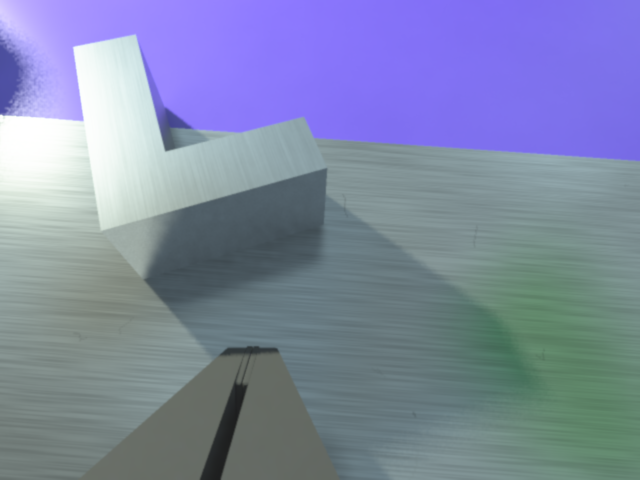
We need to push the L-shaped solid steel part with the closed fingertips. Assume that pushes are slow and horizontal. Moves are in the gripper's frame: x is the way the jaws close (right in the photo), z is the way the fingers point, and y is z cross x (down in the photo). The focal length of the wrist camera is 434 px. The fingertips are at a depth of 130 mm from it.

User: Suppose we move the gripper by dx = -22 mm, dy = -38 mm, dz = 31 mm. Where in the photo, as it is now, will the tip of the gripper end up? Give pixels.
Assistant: (201, 228)

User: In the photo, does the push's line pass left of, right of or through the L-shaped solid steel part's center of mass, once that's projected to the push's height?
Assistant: Through it

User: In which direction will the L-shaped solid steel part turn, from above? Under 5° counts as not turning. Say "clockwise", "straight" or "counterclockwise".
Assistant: straight

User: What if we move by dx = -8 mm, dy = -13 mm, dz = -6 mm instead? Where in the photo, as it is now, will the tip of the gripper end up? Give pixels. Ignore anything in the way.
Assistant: (223, 341)

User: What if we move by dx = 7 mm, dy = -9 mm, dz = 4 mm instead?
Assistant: (276, 339)
